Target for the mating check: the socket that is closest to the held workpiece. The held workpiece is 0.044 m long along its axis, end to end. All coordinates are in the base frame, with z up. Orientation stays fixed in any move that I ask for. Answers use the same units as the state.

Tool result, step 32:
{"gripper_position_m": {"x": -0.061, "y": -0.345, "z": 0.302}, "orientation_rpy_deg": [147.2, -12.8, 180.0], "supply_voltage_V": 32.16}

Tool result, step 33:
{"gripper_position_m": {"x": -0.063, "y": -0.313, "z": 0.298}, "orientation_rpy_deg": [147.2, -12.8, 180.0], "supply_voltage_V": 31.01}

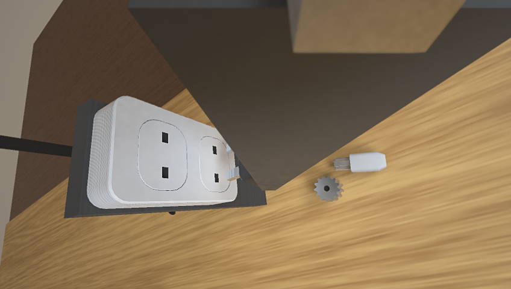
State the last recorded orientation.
[147.2, -12.8, 180.0]
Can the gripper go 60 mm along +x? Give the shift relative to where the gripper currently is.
{"x": 0.060, "y": 0.000, "z": 0.000}
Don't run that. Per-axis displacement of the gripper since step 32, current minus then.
{"x": -0.002, "y": 0.032, "z": -0.004}
